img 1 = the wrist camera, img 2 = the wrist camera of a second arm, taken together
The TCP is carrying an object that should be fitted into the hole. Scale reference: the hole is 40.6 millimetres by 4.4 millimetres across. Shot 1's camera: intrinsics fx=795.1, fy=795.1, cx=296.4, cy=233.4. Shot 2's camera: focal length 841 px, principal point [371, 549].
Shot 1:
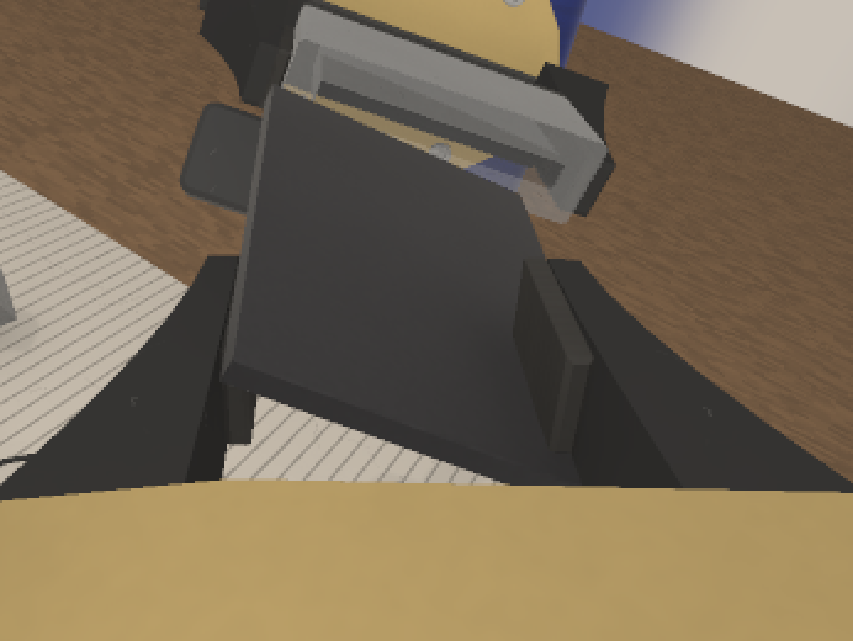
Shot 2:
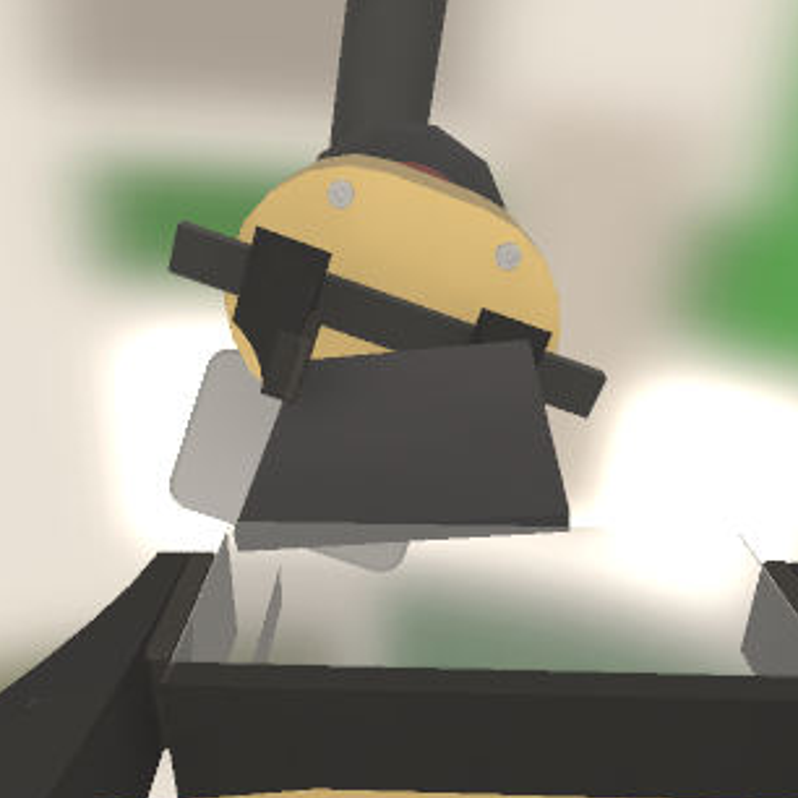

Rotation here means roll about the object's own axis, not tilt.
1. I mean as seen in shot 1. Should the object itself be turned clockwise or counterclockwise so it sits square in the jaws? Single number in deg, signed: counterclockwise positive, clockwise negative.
25

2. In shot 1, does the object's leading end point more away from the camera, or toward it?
Away

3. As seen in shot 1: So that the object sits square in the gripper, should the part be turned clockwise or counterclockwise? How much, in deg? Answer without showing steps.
25 deg counterclockwise

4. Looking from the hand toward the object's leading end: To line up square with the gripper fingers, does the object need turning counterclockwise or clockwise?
Counterclockwise

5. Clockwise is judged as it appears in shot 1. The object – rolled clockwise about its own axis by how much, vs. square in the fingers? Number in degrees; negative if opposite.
25
